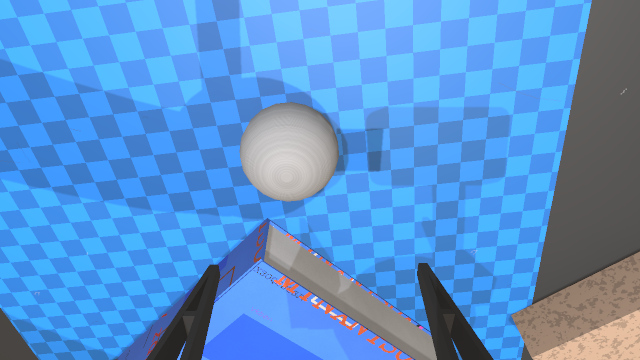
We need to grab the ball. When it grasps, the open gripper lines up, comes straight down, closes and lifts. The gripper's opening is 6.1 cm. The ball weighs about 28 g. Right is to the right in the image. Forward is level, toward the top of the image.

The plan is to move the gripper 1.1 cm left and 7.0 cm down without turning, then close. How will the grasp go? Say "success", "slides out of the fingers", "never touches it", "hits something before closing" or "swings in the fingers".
success
